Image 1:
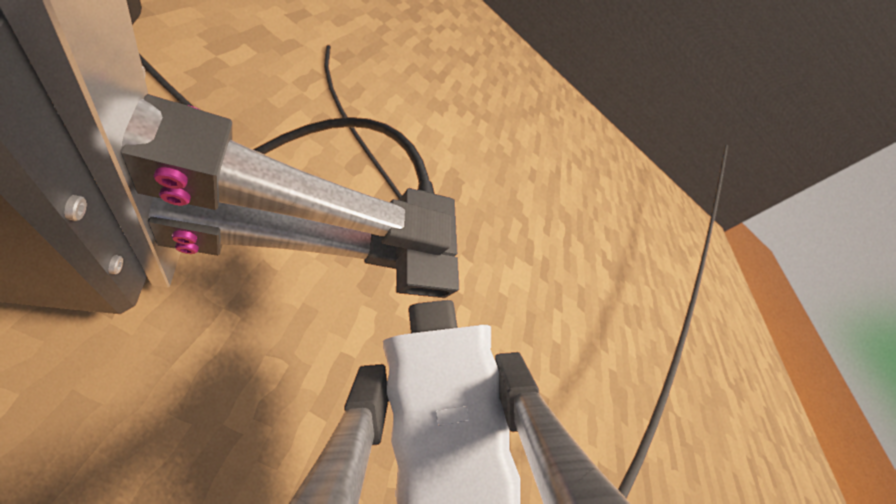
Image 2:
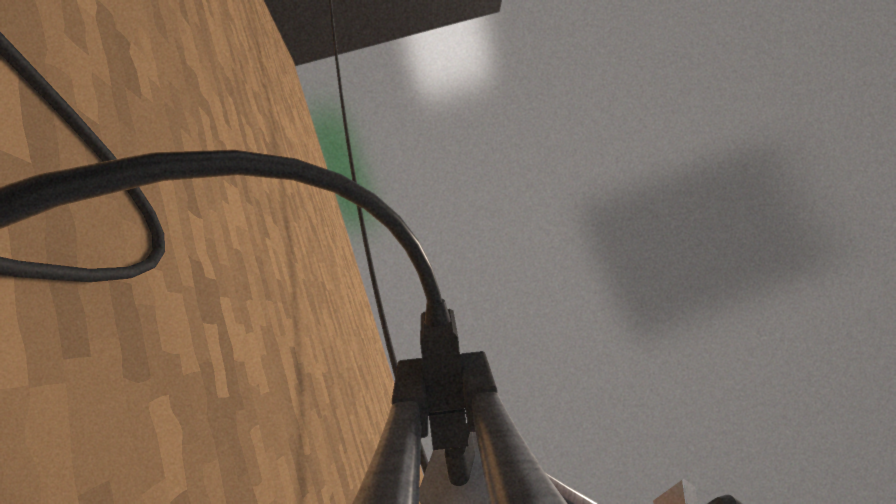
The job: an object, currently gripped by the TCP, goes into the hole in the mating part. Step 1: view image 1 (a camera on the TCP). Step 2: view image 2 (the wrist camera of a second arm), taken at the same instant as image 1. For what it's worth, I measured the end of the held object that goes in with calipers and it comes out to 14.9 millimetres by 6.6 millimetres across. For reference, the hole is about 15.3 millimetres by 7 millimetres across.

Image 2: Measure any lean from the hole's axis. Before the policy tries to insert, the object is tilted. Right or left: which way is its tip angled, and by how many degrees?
Left, 3 degrees
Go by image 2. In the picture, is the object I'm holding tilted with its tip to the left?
Yes
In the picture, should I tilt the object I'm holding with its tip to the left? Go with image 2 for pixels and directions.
No
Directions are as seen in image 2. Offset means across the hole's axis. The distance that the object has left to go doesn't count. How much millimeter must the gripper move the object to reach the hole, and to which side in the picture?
2.5 mm to the left
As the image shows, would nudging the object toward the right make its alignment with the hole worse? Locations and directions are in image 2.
Yes
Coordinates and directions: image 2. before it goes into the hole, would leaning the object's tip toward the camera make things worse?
yes
